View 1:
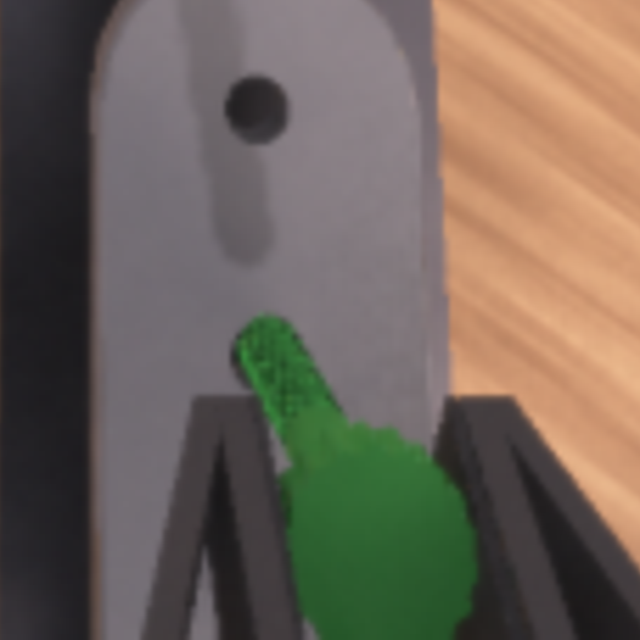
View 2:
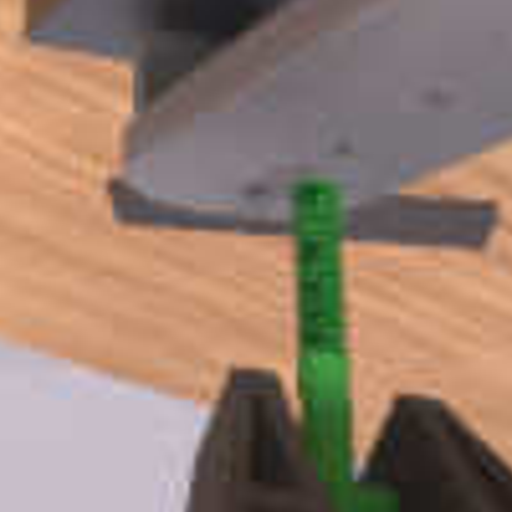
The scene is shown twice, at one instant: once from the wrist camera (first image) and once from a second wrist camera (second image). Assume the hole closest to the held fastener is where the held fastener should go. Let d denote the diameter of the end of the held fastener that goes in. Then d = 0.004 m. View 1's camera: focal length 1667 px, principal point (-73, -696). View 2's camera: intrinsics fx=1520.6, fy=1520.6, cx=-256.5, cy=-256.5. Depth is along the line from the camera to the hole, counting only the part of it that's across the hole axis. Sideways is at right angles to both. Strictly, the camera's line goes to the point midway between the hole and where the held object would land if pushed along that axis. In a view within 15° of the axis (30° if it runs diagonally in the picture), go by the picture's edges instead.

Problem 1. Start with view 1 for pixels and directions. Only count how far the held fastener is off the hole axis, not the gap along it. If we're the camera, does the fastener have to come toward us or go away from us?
away from us
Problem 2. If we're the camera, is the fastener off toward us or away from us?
toward us
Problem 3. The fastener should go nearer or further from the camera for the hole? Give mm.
Further, 1 mm.
